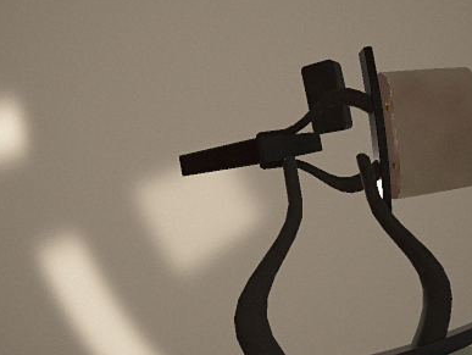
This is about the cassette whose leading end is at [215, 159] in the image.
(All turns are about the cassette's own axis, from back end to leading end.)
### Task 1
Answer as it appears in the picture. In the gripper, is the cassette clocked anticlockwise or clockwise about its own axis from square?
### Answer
anticlockwise
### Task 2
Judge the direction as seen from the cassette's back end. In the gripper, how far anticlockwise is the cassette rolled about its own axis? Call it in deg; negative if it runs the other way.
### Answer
-4
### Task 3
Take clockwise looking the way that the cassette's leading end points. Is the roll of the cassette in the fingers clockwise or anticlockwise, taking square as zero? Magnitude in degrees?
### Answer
clockwise, 4 degrees
